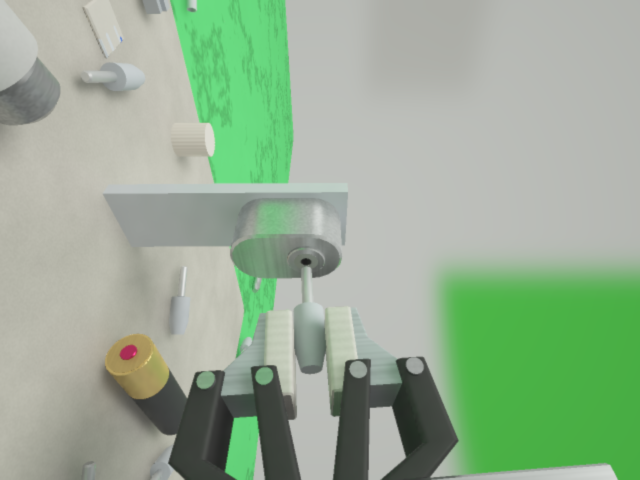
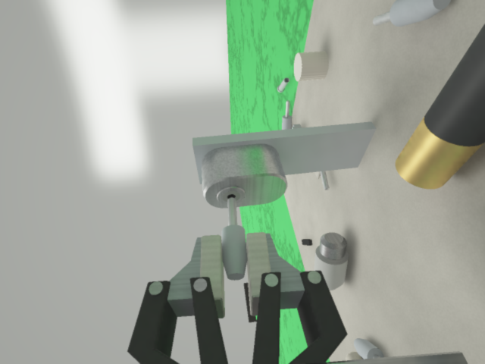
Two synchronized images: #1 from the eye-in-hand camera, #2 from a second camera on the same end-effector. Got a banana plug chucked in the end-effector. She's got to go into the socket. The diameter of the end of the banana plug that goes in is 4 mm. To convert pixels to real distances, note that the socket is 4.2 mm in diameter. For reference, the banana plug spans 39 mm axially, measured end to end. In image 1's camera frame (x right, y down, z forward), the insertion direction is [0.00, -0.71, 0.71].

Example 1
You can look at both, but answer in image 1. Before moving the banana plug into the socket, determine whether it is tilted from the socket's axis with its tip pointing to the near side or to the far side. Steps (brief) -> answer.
Tip at (306, 268)
30 mm back along its center line: (310, 343)
If it were straight, that would be at (303, 341)
The difference has a component of 2.0 px to the far side
At about 1.59 px/mm, that's 2.0 / 1.59 = 1.3 mm
Its back end leans asin(1.3 / 30) = 2° that way, so its tip points to the near side
Answer: near side

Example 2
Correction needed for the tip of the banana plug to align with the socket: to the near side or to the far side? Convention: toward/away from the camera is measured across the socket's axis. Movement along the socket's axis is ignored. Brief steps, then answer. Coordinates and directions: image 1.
Image 1: tip at (306, 268), socket at (306, 261)
Image 2: tip at (231, 199), socket at (231, 196)
Let g be the gap along the axis, d the offset away from image 1's camera, and s the offset to the right in image 1
s ≈ 0.1 mm
In image 1 it looks 2.6 mm out along the axis: 0.75 g + 0.66 d = 2.6
In image 2 it looks 1.3 mm out along the axis: 0.8 g - 0.59 d - 0.06 s = 1.3
Solving: g = 2.5 mm, d = 1.1 mm
Answer: near side

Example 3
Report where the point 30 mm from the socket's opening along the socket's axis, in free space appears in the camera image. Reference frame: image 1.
(303, 332)

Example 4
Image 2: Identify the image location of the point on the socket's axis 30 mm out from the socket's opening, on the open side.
(239, 253)

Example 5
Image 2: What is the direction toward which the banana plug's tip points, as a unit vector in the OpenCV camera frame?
[-0.07, -0.74, 0.67]

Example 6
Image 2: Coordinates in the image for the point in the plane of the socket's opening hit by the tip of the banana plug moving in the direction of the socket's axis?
(231, 195)

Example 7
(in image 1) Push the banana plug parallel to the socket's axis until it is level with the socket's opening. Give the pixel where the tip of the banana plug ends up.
(306, 263)

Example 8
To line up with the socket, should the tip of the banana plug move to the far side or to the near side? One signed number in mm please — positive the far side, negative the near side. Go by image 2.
1.1

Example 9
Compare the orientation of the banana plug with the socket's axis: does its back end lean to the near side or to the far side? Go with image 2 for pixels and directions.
near side

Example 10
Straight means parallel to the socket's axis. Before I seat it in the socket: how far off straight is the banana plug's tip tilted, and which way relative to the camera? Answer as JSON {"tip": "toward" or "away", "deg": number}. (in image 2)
{"tip": "away", "deg": 3}
